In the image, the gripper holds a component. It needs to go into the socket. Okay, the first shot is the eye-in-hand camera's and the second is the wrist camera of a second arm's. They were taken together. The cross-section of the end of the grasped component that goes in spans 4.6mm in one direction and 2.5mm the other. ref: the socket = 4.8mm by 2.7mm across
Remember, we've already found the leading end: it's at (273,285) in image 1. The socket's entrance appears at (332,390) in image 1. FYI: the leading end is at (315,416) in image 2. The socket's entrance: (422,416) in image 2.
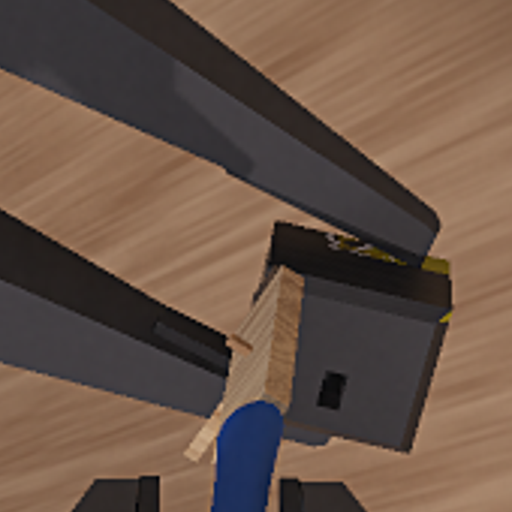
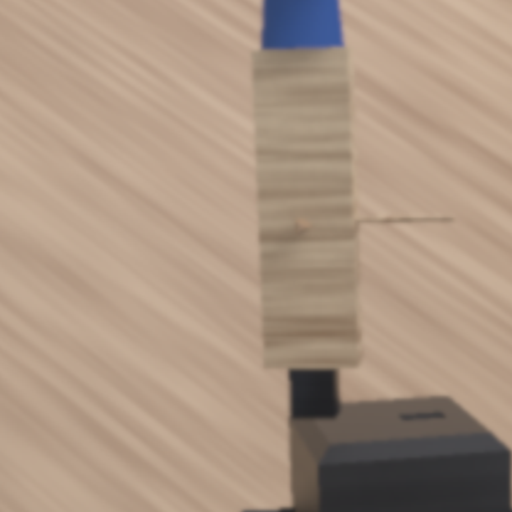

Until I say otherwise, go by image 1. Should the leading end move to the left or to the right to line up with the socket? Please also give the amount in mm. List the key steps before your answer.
Leading end at (273,285), socket at (332,390)
Gap along the axis ≈ 3.0 mm
Pushed straight in, it lands at (274,274)
Its miss has a component of 69.6 px to the left
Scale that way ≈ 8.65 px/mm
Offset = 69.6 / 8.65 = 8.0 mm
=> 8.0 mm right

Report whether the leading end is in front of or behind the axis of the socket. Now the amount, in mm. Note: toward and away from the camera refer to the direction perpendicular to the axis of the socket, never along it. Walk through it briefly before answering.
Image 1: leading end at (273,285), socket at (332,390)
Image 2: leading end at (315,416), socket at (422,416)
Let g be the gap along the axis, d the offset away from image 1's camera, and s the offset to the right in image 1
s ≈ -8.0 mm
In image 1 it looks -11.3 mm out along the axis: 0.46 g + 0.89 d + 0.04 s = -11.3
In image 2 it looks 0.3 mm out along the axis: 0.98 g + 0.07 d + 0.21 s = 0.3
Solving: g = 3.0 mm, d = -13.9 mm
=> 13.9 mm in front

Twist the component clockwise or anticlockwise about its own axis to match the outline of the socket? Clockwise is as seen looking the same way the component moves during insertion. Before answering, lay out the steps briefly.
Across its leading end, its midline runs from (263,279) to (282,291)
Matched to the socket, that would run from (262,282) to (284,287)
So it's rolled about 20° clockwise
=> Anticlockwise

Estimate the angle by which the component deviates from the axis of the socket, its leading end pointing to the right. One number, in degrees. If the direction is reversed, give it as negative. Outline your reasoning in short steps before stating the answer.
Leading end at (273,285)
30 mm back along its center line: (254,408)
If it were straight, that would be at (254,408)
The difference has a component of 0.0 px to the right
At about 10.19 px/mm, that's 0.0 / 10.19 = 0.0 mm
Its back end leans asin(0.0 / 30) = 0° that way
=> 0
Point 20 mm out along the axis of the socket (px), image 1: (326,475)
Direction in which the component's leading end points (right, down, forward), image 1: [0.10, -0.38, 0.92]
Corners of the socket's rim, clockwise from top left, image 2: (397,415), (441,411), (447,417), (402,420)
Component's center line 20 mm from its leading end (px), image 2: (308,211)
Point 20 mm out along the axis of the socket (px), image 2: (417,227)
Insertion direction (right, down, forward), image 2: [0.03, 0.99, 0.13]
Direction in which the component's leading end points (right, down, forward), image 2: [0.03, 0.99, 0.13]
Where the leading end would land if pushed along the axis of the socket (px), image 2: (316,446)

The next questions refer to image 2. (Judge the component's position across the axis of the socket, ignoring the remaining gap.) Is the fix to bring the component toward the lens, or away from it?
Away from the lens, 11.9 mm.

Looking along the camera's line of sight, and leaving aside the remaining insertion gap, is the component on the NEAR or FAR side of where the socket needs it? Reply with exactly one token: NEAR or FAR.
NEAR

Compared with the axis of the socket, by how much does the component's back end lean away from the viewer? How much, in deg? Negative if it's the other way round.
0
